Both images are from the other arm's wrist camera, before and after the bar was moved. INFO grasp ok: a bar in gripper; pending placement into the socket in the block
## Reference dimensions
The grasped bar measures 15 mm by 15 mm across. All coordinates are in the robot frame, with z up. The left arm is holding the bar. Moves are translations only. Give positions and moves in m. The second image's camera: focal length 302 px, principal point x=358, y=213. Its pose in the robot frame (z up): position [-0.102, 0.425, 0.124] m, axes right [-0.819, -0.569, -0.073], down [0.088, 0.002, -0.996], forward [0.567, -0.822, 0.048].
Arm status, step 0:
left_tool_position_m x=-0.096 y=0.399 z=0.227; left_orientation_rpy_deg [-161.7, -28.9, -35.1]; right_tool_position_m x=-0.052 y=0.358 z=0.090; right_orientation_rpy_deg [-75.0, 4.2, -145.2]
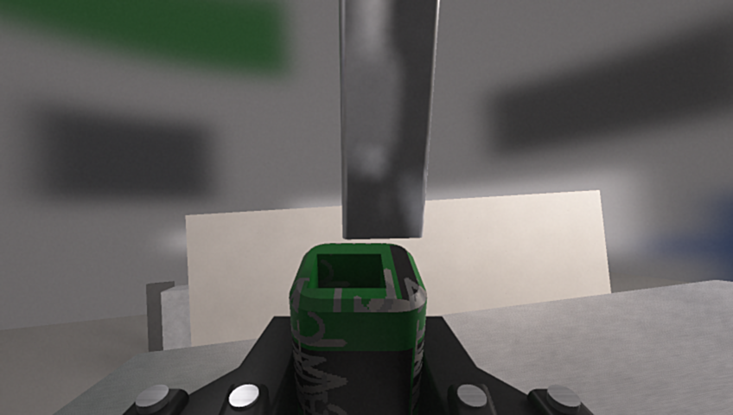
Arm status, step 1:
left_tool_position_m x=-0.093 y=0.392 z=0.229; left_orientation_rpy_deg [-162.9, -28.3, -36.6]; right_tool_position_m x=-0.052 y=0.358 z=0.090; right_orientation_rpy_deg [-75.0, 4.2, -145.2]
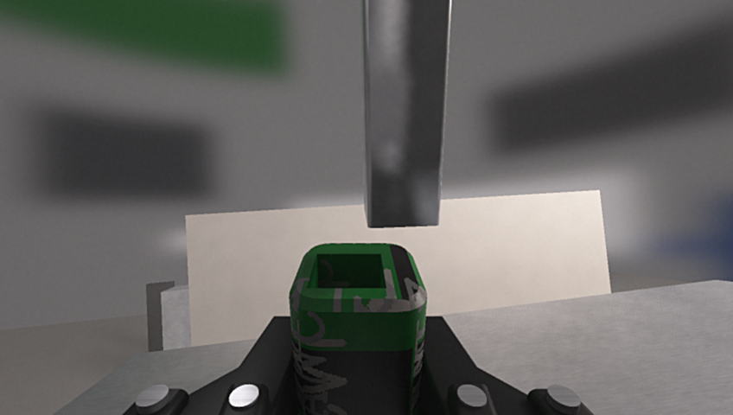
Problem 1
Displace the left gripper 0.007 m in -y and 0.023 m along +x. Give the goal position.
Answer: x=-0.070 y=0.385 z=0.229
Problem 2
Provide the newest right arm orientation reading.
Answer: [-75.0, 4.2, -145.2]
